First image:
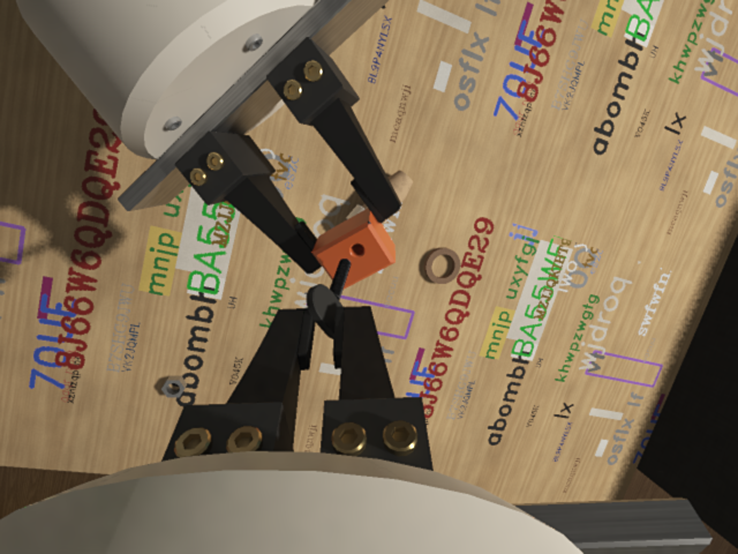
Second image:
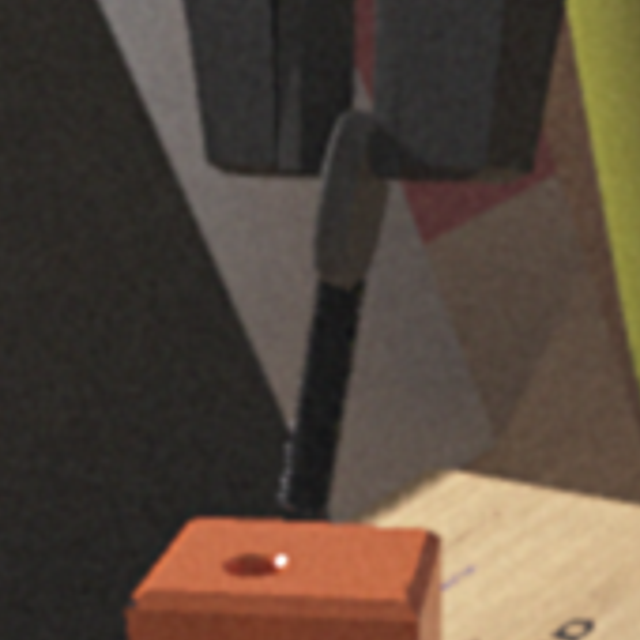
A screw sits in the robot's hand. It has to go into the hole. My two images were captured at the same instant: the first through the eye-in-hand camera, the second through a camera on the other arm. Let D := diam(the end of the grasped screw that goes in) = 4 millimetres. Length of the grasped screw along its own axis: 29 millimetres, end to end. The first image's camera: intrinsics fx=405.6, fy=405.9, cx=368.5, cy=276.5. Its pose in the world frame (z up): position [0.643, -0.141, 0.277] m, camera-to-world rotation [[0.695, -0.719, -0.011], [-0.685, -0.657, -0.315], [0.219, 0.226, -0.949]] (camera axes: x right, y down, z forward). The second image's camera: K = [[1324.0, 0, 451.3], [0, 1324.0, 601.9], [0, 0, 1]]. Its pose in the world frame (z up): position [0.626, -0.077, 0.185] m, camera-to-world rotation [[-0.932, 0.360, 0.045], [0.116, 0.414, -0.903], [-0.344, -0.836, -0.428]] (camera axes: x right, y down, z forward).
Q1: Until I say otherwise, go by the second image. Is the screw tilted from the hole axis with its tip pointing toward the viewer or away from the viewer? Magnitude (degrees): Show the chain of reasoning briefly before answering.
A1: If it were straight, the screw would be seen about 70° from end-on
It's seen about 73° from end-on
Its tail end leans 73 - 70 = 3° away from the viewer, so its tip points toward the viewer
Answer: 3° toward

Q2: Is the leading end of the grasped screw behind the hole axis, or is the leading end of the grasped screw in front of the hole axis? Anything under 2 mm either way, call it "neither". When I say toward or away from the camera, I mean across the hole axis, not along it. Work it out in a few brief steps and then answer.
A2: The second image: tip at (304, 505), hole at (255, 565)
The first image: tip at (345, 263), hole at (357, 250)
Let g be the gap along the axis, d the offset away from the second image's camera, and s the offset to the right in the second image
s ≈ 4.1 mm
In the second image it looks 4.4 mm out along the axis: 0.92 g + 0.39 d - 0.01 s = 4.4
In the first image it looks -3.2 mm across the axis (right is positive): 0.8 d - 0.6 s = -3.2
Solving: g = 5.2 mm, d = -0.9 mm
Answer: neither

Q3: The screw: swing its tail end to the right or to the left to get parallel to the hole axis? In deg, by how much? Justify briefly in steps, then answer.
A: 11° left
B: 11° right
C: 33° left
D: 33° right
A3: Tip at (304, 505)
20 mm back along its center line: (347, 245)
If it were straight, that would be at (293, 242)
The difference has a component of 54.8 px to the right
At about 13.94 px/mm, that's 54.8 / 13.94 = 3.9 mm
Its tail end leans asin(3.9 / 20) = 11° that way, so its tip points to the left
Answer: A

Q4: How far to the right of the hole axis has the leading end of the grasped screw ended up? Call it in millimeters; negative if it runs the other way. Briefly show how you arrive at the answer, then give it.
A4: Tip at (304, 505), hole at (255, 565)
Gap along the axis ≈ 5.2 mm
Pushed straight in, it lands at (307, 567)
Its miss has a component of 51.8 px to the right
Scale that way ≈ 12.69 px/mm
Offset = 51.8 / 12.69 = 4.1 mm
Answer: 4.1
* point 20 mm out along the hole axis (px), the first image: (352, 278)
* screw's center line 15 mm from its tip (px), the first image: (335, 292)
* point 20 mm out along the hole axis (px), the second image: (239, 313)
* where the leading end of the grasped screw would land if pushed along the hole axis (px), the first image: (346, 256)

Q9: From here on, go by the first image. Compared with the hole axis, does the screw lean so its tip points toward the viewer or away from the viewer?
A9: toward

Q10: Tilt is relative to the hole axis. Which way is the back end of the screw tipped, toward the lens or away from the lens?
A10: Away from the lens
